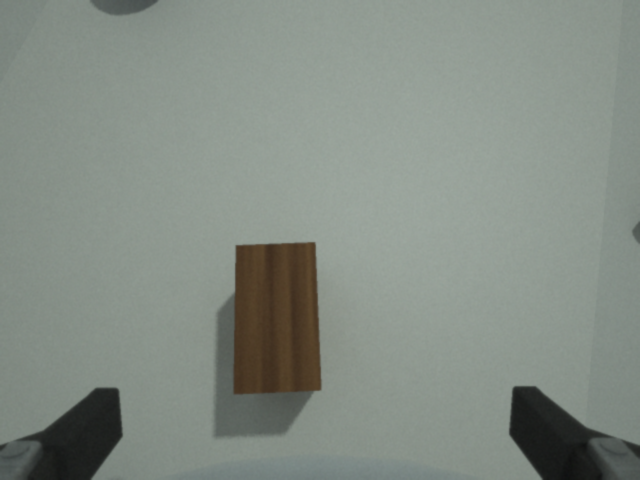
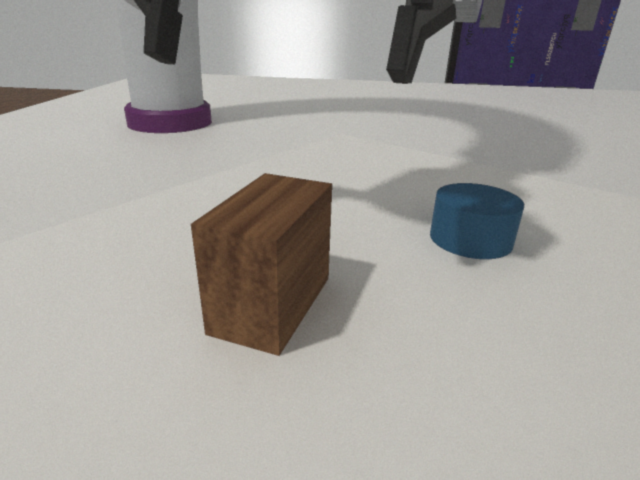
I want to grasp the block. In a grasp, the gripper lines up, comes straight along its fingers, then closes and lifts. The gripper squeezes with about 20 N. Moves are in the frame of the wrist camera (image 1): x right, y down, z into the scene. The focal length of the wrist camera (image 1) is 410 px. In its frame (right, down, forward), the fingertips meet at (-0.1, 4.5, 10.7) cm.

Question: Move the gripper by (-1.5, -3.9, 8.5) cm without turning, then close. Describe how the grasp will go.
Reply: It's held firmly, and lifts cleanly.
